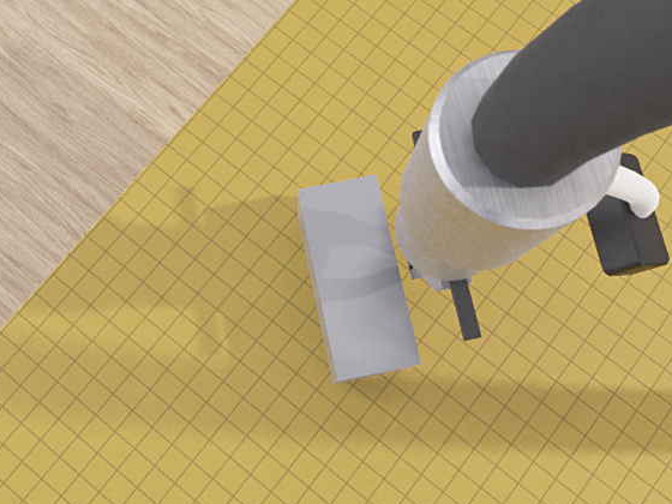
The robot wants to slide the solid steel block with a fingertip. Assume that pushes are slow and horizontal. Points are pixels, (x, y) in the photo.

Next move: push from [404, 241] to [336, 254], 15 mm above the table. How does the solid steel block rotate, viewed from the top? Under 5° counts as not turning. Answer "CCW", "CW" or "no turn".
CCW
